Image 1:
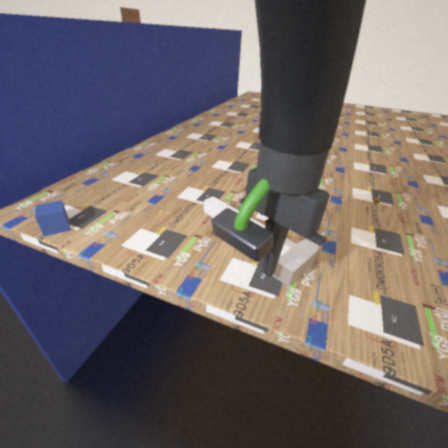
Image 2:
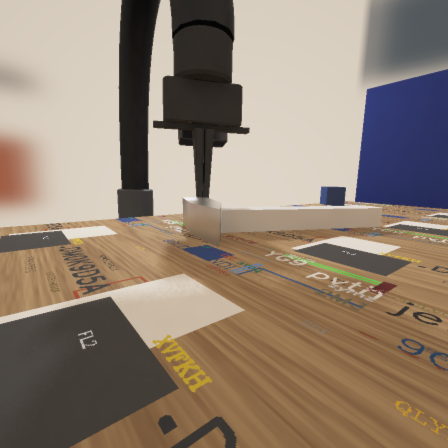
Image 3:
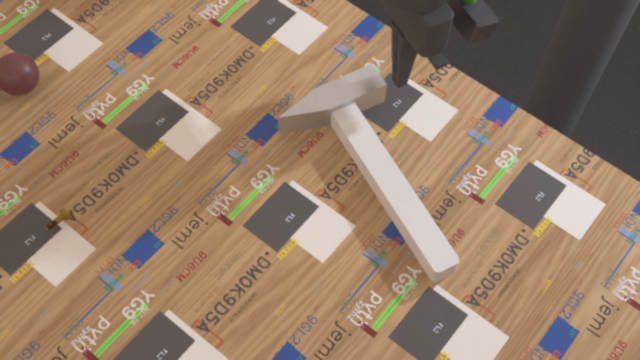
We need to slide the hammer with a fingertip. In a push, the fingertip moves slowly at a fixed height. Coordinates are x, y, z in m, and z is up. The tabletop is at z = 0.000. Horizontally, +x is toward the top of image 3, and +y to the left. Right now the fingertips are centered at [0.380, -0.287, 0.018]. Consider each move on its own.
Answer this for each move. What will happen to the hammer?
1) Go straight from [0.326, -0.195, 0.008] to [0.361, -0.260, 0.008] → It slides, and turns counterclockwise by about 20° (seen from above).
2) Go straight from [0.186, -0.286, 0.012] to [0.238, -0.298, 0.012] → It slides, and turns counterclockwise by about 10° (seen from above).
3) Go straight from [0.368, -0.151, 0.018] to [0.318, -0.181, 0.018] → It slides, and turns counterclockwise by about 20° (seen from above).
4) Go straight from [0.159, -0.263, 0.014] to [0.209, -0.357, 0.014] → It slides, and turns counterclockwise by about 20° (seen from above).
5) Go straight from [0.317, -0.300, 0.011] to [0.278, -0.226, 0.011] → It slides, and turns clockwise by about 40° (seen from above).
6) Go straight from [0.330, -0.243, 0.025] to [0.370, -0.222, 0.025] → It slides along with almost no turn.
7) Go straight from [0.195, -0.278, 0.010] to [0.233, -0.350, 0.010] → It slides, and turns counterclockwise by about 25° (seen from above).
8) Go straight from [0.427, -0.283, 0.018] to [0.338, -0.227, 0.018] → It slides along with almost no turn.
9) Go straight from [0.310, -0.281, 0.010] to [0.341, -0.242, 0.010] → It slides, and turns clockwise by about 10° (seen from above).
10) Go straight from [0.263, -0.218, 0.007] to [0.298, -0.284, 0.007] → It slides, and turns counterclockwise by about 30° (seen from above).
